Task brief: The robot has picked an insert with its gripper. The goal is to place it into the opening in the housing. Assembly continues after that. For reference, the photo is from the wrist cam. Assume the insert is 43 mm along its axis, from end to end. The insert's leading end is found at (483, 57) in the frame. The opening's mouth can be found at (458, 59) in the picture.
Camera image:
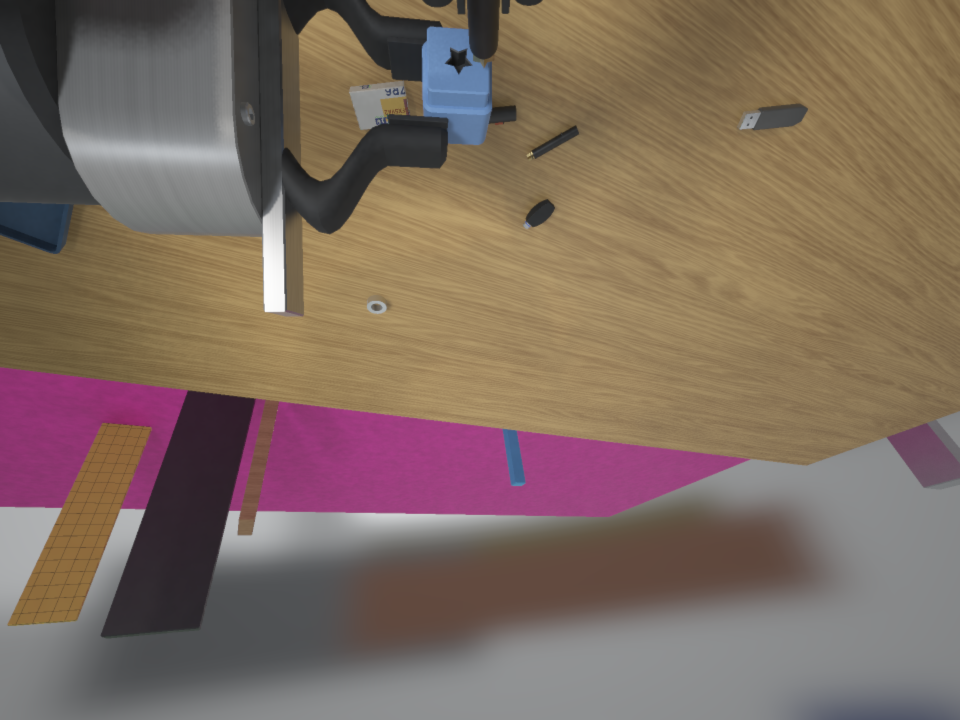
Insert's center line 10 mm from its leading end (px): (483, 26)
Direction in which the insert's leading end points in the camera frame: [0.01, -0.06, 1.00]
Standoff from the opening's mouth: 5.6 mm
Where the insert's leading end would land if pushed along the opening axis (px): (481, 73)
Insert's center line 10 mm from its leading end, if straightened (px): (488, 24)
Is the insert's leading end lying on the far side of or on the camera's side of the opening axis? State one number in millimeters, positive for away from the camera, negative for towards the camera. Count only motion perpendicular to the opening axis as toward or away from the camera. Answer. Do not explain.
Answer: -2.3
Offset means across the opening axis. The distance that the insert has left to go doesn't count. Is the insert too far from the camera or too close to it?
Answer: Too close to the camera, by 2.3 mm.
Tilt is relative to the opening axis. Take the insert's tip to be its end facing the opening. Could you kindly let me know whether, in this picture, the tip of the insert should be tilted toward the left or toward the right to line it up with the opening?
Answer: The tip should be tilted toward the left.
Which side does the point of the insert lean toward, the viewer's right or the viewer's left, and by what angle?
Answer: The viewer's right, 6°
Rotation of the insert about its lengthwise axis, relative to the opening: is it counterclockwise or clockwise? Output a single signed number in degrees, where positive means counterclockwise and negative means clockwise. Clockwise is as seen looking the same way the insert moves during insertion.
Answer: 1
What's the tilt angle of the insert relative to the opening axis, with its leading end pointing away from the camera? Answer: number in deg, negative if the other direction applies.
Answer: 3
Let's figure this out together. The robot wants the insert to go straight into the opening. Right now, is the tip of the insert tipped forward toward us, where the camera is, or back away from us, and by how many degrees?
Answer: Back away from us, 3 degrees.
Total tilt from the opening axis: 7°
